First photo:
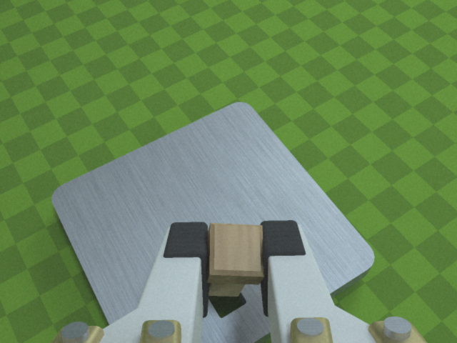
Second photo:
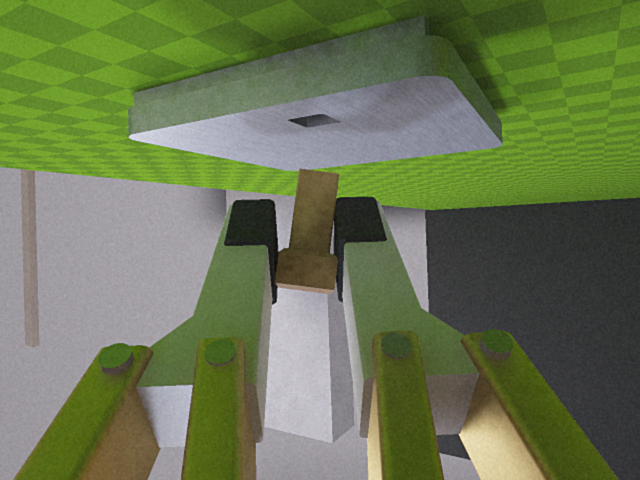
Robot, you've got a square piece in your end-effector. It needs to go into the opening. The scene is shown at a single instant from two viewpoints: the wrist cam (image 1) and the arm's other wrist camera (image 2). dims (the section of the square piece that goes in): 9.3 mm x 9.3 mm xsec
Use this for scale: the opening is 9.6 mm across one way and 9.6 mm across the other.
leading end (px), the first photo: [222, 279]
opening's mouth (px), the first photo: [226, 297]
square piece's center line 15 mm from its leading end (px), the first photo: [230, 263]
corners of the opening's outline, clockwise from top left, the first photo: [204, 292], [231, 277], [247, 302], [220, 319]
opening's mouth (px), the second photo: [314, 121]
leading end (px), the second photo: [318, 175]
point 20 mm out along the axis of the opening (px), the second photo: [317, 205]
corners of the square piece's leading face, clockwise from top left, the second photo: [298, 168], [339, 173], [336, 182], [299, 177]
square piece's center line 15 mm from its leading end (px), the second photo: [310, 238]
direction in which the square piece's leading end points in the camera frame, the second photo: [0.12, -0.99, 0.11]
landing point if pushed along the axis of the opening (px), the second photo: [316, 121]
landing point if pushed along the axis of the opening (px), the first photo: [224, 295]
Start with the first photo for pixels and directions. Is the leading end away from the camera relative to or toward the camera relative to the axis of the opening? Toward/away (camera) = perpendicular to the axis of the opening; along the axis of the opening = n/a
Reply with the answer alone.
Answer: away
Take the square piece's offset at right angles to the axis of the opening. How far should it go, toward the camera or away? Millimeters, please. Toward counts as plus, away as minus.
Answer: +0.9 mm
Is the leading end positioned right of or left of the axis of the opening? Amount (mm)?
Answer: 0.5 mm left
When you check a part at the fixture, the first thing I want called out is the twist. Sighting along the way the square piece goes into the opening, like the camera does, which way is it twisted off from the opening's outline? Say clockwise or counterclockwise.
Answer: clockwise
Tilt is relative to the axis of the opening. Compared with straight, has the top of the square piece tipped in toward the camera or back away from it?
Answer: It has tipped 6 degrees in toward the camera.
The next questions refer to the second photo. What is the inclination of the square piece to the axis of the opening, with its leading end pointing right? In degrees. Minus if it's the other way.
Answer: 9
